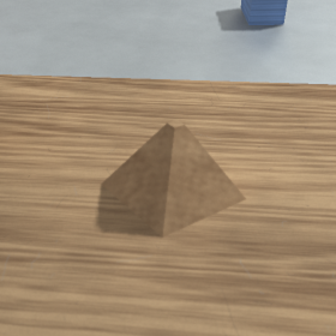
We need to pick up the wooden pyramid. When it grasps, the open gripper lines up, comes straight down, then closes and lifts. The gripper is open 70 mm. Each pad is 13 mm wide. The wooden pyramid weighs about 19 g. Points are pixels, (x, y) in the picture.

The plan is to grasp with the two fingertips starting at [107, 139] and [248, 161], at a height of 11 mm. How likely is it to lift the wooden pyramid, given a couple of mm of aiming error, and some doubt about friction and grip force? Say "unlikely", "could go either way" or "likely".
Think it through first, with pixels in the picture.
Way in: clear.
The fingers overlap it by 14 mm from their tips.
They meet a corner or a slope.
That's too steep for friction to hold.
Answer: unlikely
